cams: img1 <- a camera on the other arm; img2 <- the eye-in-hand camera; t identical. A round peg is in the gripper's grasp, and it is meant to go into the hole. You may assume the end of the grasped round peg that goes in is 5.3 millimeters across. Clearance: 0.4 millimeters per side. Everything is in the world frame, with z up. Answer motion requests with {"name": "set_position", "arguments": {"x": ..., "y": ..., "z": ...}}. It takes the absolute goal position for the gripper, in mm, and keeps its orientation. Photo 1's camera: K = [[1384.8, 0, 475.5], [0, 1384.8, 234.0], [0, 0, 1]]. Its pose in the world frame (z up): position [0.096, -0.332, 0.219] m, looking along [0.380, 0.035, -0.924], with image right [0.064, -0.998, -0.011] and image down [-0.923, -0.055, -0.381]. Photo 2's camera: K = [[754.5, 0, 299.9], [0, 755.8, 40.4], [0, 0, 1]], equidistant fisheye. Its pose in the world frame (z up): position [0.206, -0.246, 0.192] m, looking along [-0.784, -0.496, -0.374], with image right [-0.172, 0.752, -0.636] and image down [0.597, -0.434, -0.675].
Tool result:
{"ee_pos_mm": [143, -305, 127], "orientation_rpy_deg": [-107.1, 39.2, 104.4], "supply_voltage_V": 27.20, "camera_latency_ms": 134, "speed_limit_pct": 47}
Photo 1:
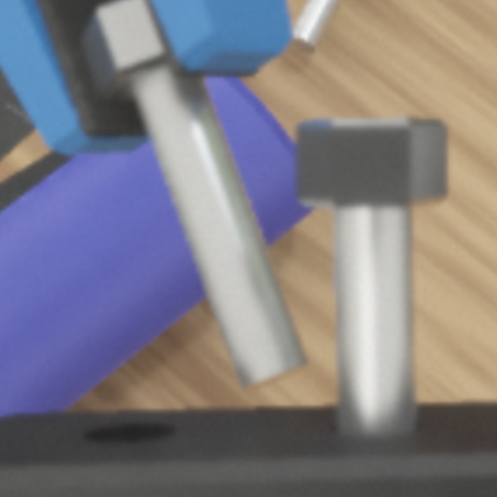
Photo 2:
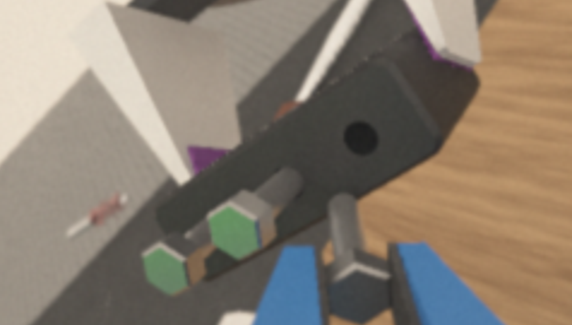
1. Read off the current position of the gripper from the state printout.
[143, -305, 127]
